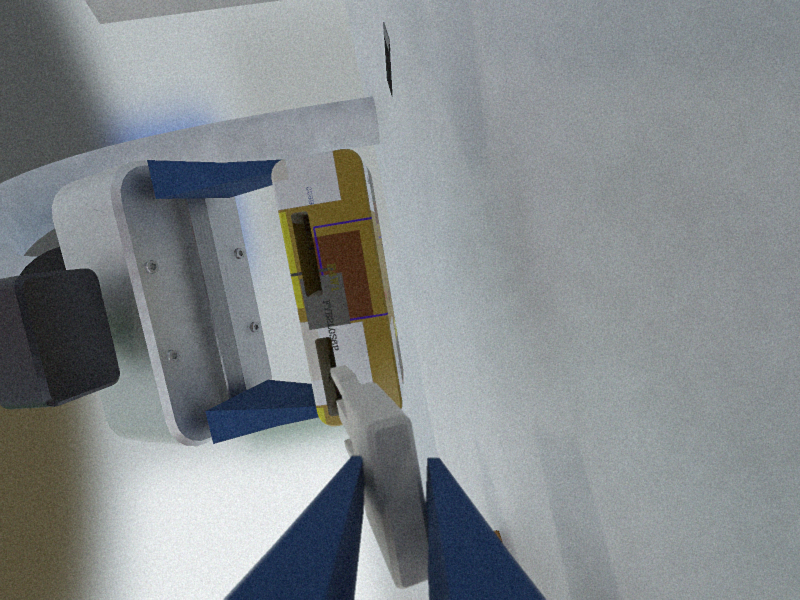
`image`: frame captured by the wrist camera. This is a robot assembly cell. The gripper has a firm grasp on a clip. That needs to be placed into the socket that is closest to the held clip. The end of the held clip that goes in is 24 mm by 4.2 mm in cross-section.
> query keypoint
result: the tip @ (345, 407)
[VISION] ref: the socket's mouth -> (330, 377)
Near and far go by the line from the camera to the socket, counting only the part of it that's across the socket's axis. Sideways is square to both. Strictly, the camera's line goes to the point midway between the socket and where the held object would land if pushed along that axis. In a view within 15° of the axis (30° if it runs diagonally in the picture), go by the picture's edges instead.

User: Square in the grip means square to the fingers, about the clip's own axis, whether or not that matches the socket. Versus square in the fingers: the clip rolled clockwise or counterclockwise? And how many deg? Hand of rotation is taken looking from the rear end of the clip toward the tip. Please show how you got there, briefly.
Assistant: Across its tip, its midline runs from (337, 409) to (353, 404)
Square in the fingers, that would run from (337, 407) to (353, 406)
So it's rolled about 11° counterclockwise
Answer: Counterclockwise, 11°

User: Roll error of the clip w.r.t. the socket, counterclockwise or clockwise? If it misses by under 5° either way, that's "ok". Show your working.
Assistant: Across its tip, its midline runs from (337, 409) to (353, 404)
Matched to the socket, that would run from (337, 409) to (353, 405)
So it's rolled about 0°
Answer: ok

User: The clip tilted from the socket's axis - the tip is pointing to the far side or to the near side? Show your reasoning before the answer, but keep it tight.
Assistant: Tip at (345, 407)
50 mm back along its center line: (403, 505)
If it were straight, that would be at (301, 531)
The difference has a component of 54.1 px to the near side
At about 6.07 px/mm, that's 54.1 / 6.07 = 8.9 mm
Its rear end leans asin(8.9 / 50) = 10° that way, so its tip points to the far side
Answer: Far side

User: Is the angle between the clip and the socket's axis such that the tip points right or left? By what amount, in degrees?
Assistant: Left, 15°
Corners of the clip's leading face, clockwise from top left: (329, 368), (346, 364), (361, 444), (345, 448)
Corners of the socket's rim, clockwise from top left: (314, 339), (330, 336), (345, 414), (329, 416)
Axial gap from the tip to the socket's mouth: 23.3 mm
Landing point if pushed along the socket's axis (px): (355, 378)
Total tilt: 18°
